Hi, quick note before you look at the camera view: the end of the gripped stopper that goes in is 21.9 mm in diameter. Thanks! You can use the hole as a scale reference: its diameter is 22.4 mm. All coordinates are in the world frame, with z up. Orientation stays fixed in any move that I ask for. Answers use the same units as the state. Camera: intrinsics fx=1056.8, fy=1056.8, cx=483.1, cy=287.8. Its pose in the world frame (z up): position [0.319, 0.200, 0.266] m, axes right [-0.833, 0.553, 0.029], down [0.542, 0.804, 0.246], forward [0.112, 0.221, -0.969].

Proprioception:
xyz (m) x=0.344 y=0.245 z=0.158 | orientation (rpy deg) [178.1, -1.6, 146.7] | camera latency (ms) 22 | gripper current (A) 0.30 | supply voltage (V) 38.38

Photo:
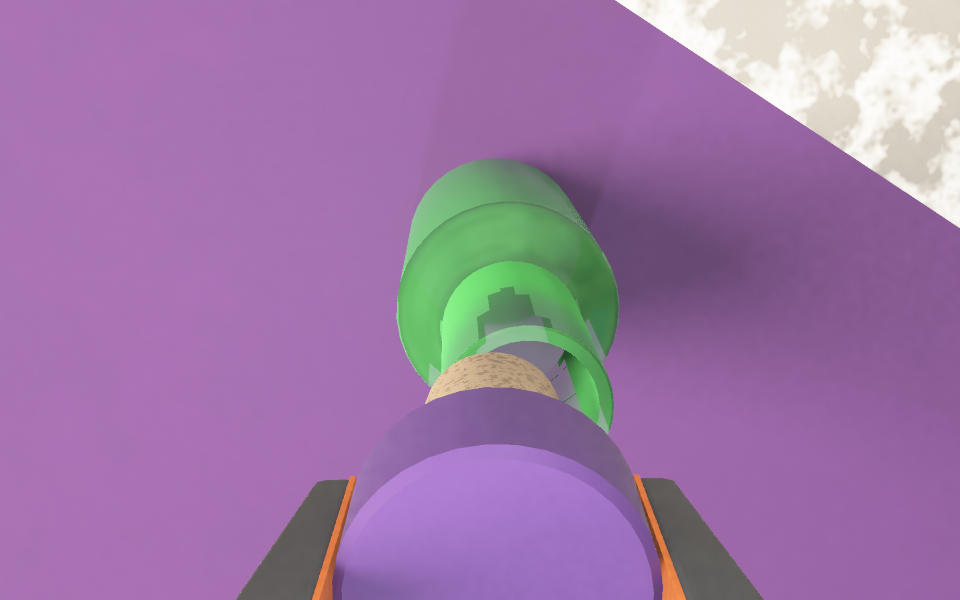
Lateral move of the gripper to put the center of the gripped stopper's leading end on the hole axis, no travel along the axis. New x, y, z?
x=0.343 y=0.255 z=0.158

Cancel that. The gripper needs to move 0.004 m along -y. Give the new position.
x=0.344 y=0.241 z=0.158
